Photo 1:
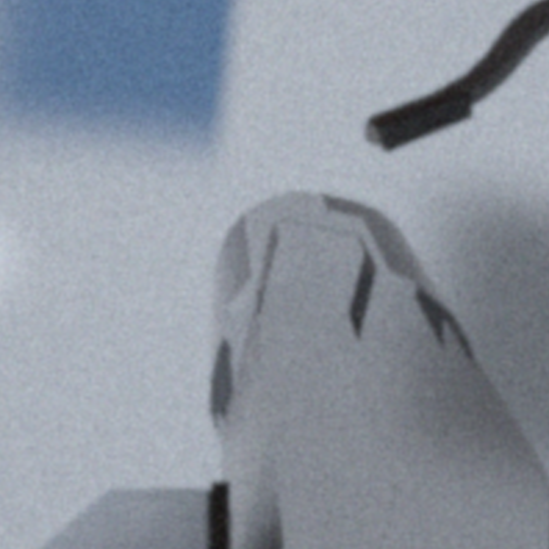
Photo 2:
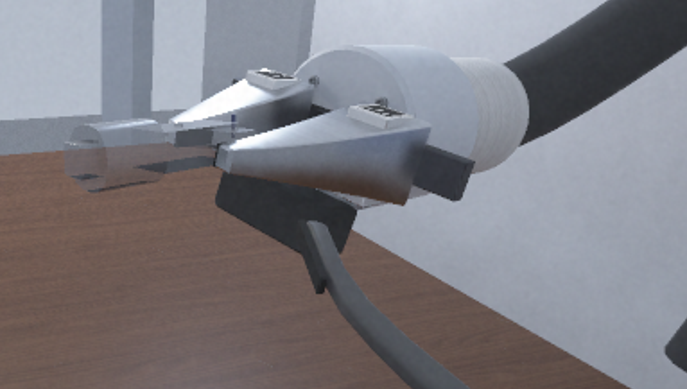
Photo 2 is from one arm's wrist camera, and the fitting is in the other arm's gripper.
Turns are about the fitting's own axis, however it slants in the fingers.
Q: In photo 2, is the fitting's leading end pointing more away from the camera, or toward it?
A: toward
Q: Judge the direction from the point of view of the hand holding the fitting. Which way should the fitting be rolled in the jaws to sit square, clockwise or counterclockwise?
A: counterclockwise
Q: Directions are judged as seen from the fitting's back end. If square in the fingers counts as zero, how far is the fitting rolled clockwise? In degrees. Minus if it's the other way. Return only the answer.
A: +13
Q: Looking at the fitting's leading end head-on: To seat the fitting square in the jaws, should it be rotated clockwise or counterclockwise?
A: clockwise
